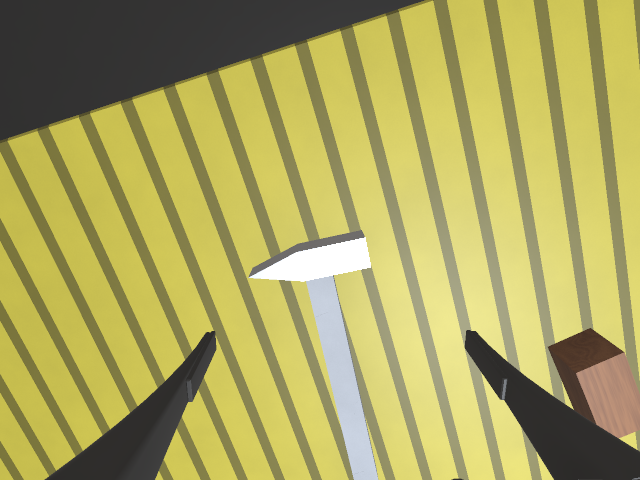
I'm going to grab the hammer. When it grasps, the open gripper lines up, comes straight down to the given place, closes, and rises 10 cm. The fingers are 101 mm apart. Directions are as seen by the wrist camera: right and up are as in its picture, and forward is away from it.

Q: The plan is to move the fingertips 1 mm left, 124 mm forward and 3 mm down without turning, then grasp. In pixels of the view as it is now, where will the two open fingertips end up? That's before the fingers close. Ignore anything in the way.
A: [259, 301] and [401, 301]

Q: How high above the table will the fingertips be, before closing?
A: 20 mm

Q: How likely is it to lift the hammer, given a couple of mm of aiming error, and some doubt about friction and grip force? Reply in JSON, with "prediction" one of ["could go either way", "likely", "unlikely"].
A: {"prediction": "unlikely"}

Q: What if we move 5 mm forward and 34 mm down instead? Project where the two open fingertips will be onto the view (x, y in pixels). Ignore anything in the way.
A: [219, 419] and [460, 417]

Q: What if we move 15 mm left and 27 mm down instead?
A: [178, 406] and [427, 405]

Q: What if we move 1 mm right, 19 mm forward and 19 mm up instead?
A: [228, 288] and [451, 287]

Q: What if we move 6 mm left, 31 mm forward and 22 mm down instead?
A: [220, 369] and [430, 368]
